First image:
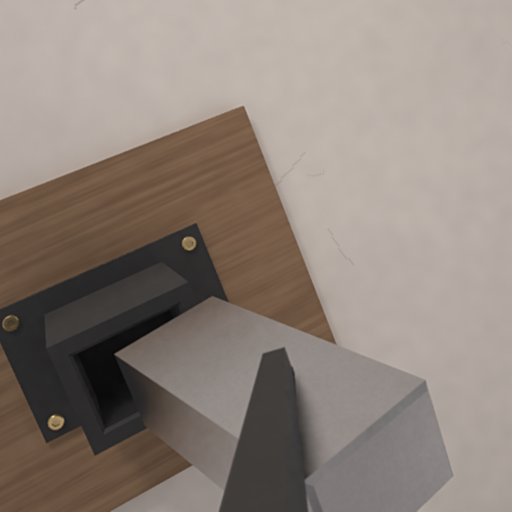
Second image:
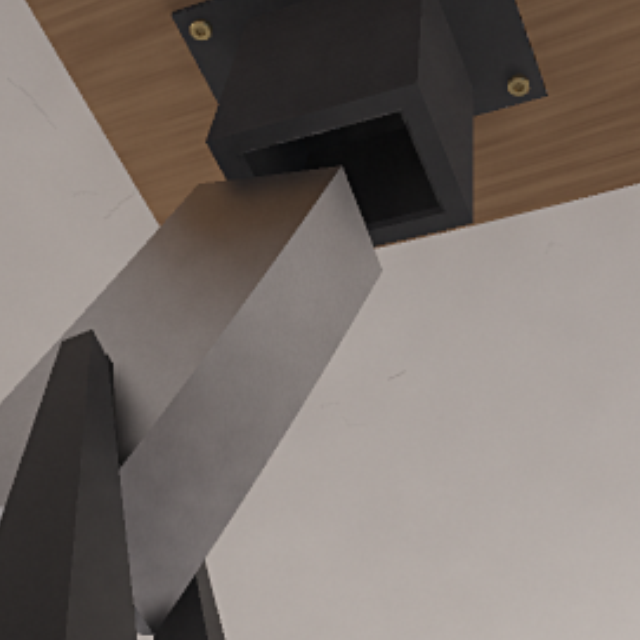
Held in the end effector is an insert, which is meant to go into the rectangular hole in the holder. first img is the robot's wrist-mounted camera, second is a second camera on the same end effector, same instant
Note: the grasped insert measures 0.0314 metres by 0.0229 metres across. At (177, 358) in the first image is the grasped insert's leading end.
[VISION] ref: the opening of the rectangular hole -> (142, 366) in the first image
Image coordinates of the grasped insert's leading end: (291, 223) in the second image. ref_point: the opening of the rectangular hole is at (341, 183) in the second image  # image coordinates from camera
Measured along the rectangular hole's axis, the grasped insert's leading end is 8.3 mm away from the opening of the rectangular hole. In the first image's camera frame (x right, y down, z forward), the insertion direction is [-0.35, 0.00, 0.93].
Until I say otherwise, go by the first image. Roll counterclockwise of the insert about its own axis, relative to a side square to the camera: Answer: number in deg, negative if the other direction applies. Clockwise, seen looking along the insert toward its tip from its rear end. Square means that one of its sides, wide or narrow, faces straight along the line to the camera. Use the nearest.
-32
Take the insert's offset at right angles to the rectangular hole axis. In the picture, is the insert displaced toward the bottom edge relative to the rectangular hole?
No
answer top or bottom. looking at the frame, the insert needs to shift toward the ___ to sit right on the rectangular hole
bottom
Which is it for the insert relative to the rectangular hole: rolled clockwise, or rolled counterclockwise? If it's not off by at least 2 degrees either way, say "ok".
ok
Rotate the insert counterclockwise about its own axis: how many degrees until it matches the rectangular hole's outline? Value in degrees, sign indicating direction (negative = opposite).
-1
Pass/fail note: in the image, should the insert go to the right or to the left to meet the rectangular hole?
To the left
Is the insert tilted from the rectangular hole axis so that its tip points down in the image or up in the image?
up
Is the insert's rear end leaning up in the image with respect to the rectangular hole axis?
no
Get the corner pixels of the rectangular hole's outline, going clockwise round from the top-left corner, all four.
(72, 356), (178, 305), (208, 376), (105, 430)
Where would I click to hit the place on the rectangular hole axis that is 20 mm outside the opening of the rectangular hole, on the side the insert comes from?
(153, 386)
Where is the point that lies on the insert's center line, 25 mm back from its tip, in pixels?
(221, 383)
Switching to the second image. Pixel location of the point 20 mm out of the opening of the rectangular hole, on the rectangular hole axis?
(329, 253)
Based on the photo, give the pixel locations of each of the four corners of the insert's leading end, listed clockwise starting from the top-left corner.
(208, 185), (340, 168), (377, 262), (247, 271)
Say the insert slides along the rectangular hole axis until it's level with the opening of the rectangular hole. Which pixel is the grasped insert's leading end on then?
(297, 195)
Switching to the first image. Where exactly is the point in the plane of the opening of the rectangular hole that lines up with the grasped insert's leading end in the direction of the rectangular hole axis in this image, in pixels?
(172, 351)
